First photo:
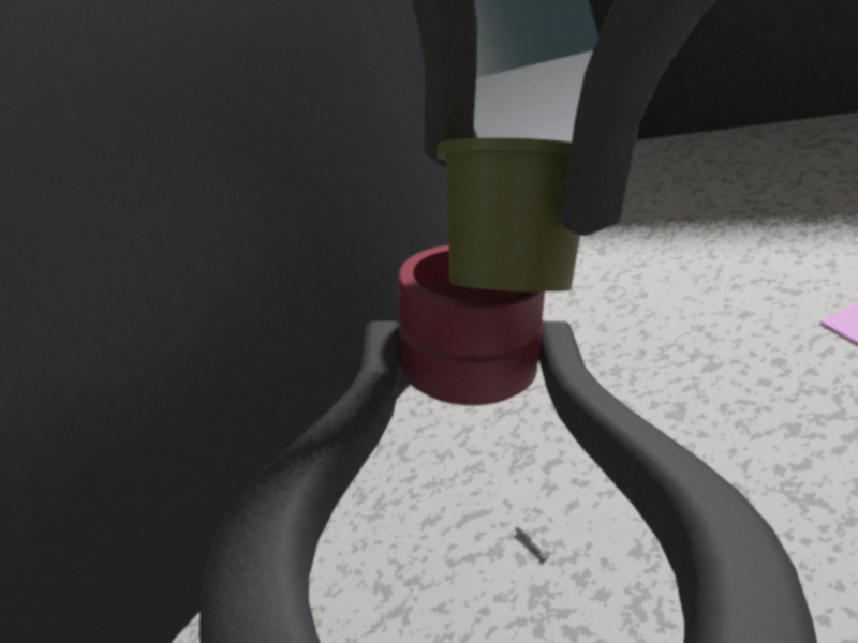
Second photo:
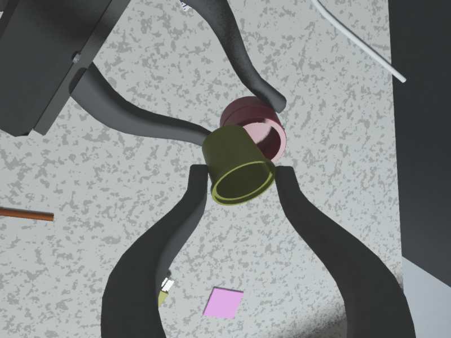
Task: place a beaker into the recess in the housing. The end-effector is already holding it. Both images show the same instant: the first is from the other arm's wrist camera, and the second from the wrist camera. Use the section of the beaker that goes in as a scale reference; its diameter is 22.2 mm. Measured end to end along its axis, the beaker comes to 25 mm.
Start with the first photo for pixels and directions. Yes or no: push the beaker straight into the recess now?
No. Tilt the beaker's tail end 22 degrees to the near side, pivoting on its leading end. Shift the beaker 7.4 mm left and 14.1 mm to the far side. Then guide it straight in.
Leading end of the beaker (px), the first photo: [510, 285]
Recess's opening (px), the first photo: [472, 272]
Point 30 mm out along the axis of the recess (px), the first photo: [478, 124]
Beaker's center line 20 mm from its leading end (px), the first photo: [517, 175]
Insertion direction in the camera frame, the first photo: [-0.01, 0.87, 0.49]
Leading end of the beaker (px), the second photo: [224, 142]
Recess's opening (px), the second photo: [255, 145]
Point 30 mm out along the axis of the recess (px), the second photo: [267, 184]
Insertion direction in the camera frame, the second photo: [-0.10, -0.59, 0.80]
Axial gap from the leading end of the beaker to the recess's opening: 4.3 mm
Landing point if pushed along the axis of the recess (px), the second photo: [224, 137]
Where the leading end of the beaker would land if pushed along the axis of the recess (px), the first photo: [508, 306]
